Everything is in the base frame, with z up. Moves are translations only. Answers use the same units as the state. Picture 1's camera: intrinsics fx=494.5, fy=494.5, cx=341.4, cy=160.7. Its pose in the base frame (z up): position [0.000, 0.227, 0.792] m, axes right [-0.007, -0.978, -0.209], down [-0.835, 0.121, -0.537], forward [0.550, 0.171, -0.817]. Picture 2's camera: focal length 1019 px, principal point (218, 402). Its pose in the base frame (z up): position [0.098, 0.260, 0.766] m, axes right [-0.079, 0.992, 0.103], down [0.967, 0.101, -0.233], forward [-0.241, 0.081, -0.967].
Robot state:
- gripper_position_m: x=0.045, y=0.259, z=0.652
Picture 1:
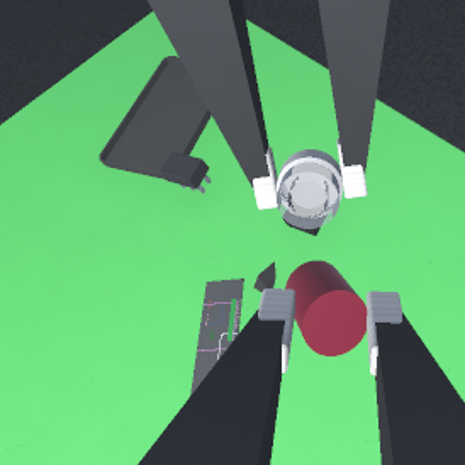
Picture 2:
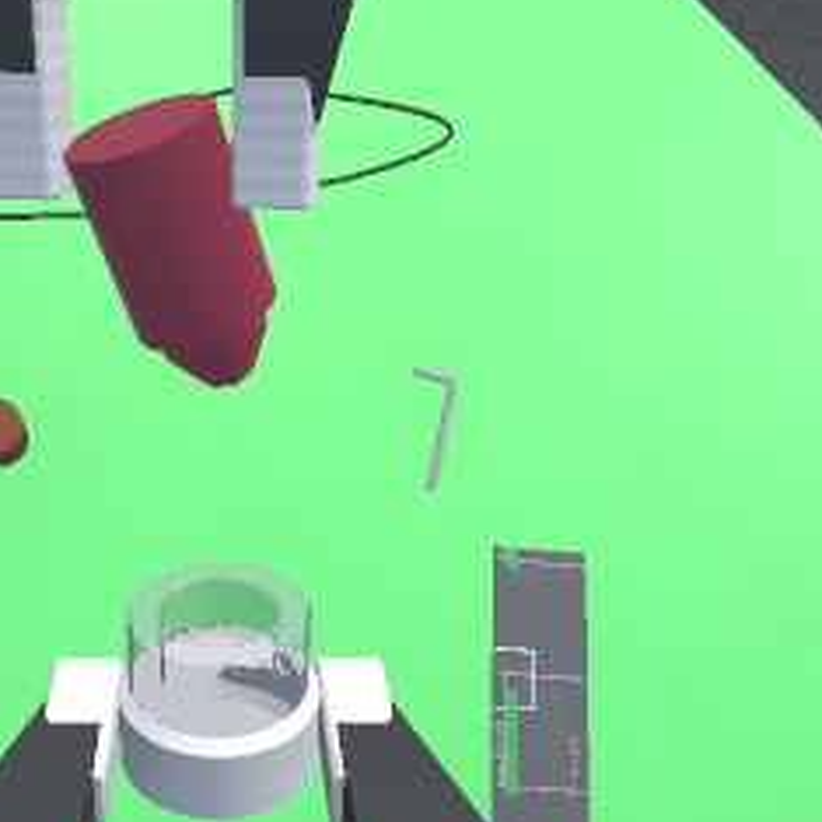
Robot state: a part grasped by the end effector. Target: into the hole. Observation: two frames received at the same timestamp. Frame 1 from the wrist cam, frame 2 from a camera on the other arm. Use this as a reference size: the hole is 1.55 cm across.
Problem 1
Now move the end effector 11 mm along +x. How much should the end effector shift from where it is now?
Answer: x=0.011, y=0.000, z=0.000

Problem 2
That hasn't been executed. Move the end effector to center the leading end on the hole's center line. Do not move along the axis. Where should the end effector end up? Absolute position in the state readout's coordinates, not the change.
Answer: x=0.055, y=0.257, z=0.666
